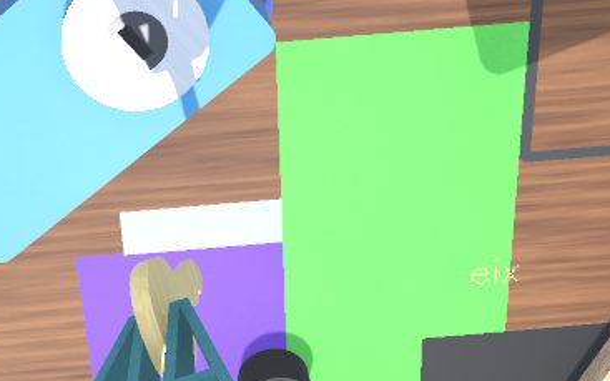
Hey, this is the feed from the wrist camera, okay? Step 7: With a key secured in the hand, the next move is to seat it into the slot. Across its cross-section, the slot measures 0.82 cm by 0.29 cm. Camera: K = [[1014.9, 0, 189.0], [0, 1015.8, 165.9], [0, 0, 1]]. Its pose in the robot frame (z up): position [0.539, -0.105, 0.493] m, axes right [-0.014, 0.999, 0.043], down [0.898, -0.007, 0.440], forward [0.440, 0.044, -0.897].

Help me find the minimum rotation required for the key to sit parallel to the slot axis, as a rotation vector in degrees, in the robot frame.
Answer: [-13, 17, 0]
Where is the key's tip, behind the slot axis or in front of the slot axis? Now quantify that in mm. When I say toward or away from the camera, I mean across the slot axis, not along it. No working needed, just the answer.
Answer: 38.9 mm behind
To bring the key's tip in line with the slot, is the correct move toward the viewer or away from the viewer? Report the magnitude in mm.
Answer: 38.9 mm toward
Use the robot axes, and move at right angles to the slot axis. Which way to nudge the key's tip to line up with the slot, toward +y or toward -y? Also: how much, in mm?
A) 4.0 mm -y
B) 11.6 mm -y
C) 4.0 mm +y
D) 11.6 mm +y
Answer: B
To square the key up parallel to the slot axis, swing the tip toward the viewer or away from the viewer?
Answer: Toward
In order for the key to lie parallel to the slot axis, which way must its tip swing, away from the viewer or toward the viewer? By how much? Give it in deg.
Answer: 18° toward
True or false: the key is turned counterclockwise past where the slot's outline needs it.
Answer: False
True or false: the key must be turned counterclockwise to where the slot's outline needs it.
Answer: True
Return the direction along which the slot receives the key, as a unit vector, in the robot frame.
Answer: [0.00, 0.00, -1.00]
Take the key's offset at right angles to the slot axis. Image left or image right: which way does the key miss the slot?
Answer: Image right
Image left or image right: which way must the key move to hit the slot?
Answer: Image left
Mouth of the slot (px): (135, 42)
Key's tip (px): (195, 273)
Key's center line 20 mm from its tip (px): (175, 301)
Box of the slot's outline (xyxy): [117, 23, 153, 60]
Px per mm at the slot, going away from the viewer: 4.6
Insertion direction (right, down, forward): [-0.04, -0.44, 0.90]
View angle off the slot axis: 19°
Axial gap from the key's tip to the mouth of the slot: 28.7 mm
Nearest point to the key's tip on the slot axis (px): (134, 94)
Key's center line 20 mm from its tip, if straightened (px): (200, 333)
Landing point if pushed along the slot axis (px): (189, 205)
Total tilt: 22°
